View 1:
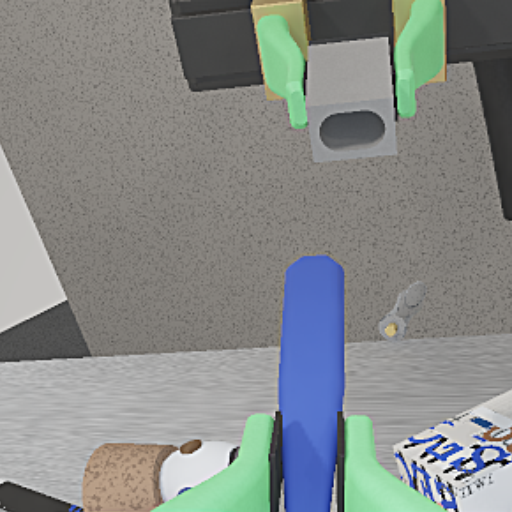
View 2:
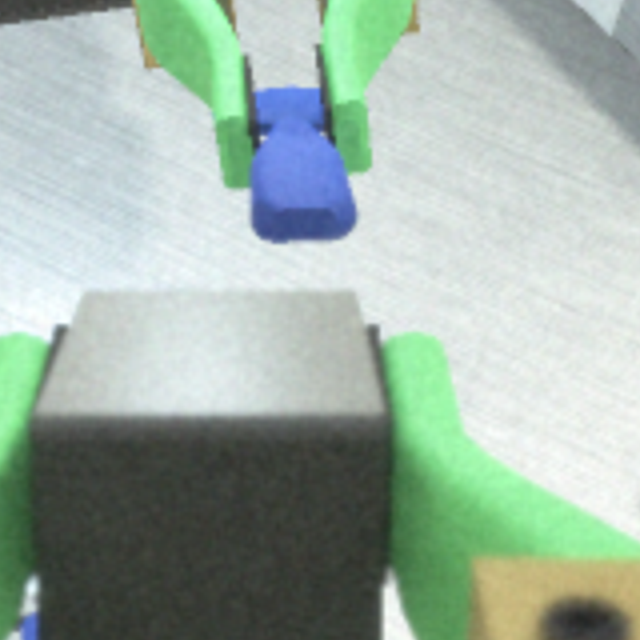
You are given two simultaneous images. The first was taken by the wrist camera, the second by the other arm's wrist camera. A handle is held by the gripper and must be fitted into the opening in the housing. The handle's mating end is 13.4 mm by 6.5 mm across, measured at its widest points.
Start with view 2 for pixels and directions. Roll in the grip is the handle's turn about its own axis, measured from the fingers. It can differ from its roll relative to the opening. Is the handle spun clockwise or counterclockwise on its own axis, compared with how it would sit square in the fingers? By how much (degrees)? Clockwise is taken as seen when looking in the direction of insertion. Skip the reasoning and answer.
5 degrees counterclockwise
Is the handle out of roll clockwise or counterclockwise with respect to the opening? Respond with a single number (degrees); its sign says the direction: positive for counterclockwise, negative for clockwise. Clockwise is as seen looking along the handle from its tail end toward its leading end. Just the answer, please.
-2
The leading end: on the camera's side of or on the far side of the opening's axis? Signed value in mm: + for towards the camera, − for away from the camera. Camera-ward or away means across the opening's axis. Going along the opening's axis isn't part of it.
2.3
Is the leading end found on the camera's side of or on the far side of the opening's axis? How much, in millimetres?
2.3 mm to the camera's side
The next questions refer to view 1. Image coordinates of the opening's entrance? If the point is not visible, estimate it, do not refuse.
x=352, y=131
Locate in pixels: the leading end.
x=314, y=262
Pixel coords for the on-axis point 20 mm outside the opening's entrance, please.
x=353, y=171
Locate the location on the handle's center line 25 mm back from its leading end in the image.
x=312, y=338
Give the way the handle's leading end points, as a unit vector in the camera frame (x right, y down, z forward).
[0.00, -0.77, 0.63]
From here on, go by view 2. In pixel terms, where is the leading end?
x=304, y=223
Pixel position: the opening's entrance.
x=220, y=383
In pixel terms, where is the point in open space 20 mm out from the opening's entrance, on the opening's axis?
x=224, y=326
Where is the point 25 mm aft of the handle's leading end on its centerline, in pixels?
x=299, y=186
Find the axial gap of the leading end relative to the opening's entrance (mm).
59.1
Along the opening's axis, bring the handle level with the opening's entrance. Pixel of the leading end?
x=322, y=356
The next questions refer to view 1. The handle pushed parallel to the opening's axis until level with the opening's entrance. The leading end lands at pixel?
x=318, y=126
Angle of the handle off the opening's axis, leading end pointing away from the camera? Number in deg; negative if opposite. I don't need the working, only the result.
0
